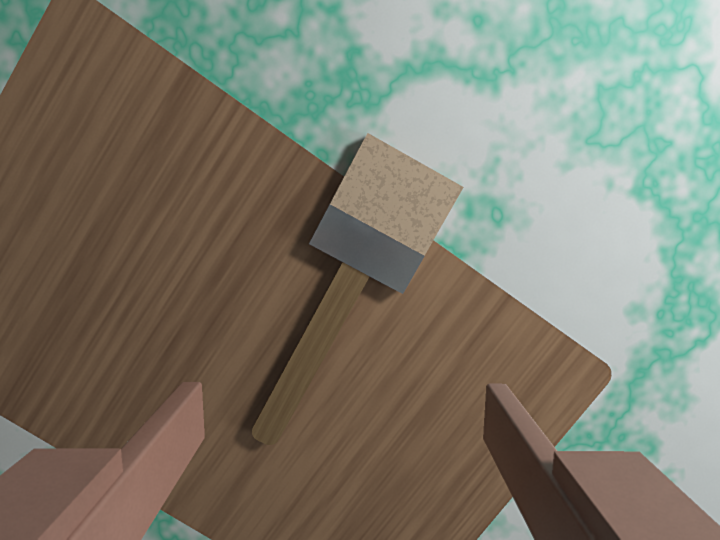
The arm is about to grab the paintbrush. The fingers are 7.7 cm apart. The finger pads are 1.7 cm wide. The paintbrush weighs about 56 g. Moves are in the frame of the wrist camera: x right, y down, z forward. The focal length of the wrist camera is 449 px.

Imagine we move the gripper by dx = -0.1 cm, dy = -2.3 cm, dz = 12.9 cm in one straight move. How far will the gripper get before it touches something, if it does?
All the way

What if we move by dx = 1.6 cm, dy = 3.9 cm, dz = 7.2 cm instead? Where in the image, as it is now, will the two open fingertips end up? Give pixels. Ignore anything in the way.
(297, 448) and (474, 449)

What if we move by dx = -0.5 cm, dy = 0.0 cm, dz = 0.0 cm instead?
(183, 410) and (464, 412)

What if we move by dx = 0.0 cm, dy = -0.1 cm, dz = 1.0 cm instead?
(215, 398) and (475, 399)
